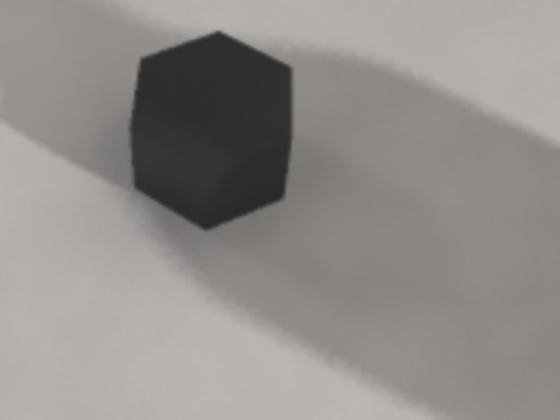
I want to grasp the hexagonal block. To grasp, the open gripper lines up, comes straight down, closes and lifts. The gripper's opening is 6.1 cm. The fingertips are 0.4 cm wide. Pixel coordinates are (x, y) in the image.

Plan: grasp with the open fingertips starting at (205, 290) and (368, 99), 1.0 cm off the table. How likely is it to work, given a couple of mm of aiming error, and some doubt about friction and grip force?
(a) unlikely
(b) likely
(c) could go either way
a
